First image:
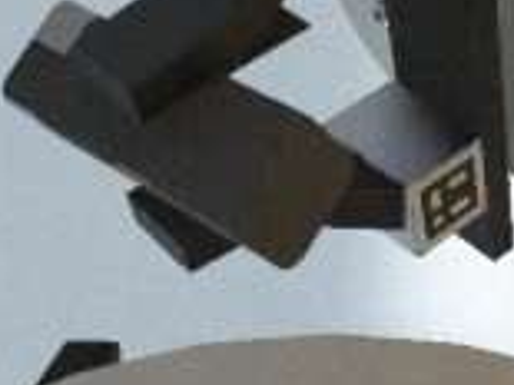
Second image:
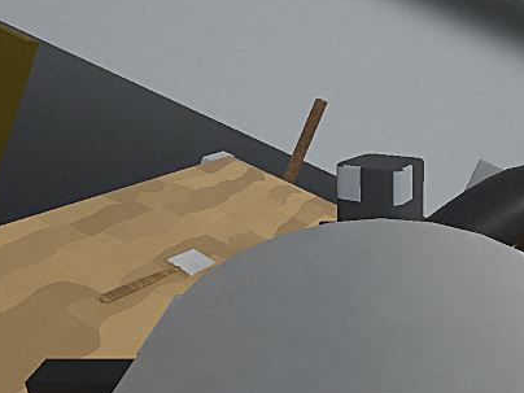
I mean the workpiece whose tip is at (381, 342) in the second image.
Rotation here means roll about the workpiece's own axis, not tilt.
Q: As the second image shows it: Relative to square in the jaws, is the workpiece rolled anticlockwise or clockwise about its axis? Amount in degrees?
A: Clockwise, 28°
